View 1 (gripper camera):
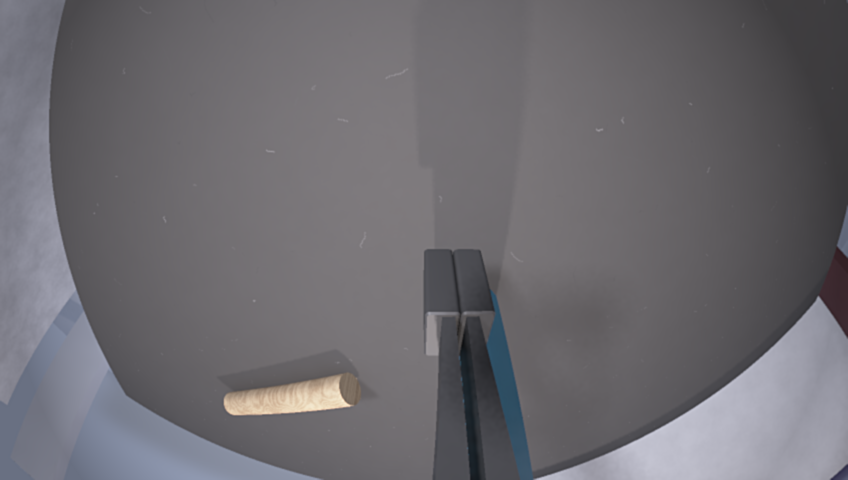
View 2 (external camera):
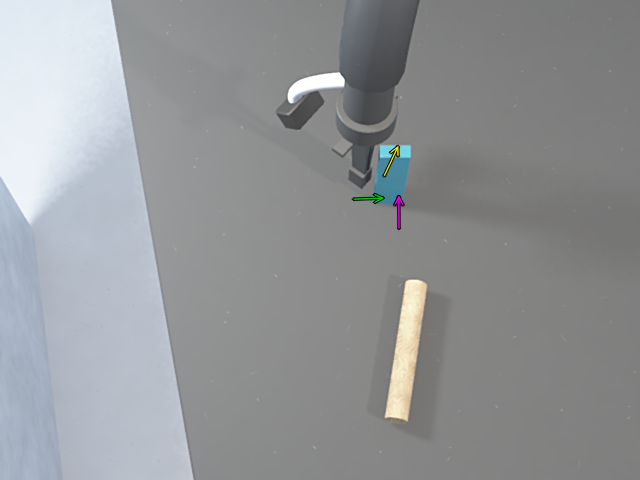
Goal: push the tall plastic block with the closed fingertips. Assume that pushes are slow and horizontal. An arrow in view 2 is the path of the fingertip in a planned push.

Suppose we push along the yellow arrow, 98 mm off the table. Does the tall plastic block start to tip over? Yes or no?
Yes
